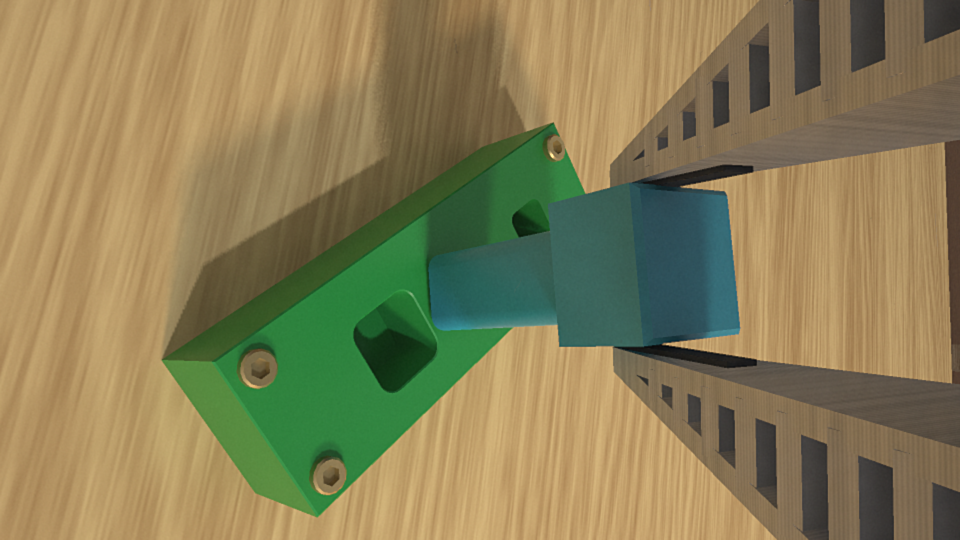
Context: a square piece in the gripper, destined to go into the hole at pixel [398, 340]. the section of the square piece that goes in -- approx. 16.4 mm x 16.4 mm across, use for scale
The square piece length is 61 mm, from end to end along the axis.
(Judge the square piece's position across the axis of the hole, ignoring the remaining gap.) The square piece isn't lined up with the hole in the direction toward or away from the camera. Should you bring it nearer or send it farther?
Nearer
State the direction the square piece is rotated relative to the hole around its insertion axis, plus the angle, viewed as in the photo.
clockwise, 31°
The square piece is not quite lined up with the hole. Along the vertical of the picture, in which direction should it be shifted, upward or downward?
Downward
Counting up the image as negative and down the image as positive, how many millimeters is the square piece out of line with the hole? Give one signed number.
-9.5 mm
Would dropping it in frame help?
Yes
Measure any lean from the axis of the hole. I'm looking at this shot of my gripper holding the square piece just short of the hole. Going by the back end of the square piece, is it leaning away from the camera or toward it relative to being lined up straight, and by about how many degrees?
Toward the camera, 5°
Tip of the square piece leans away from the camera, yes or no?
Yes
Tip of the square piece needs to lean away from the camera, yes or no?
No
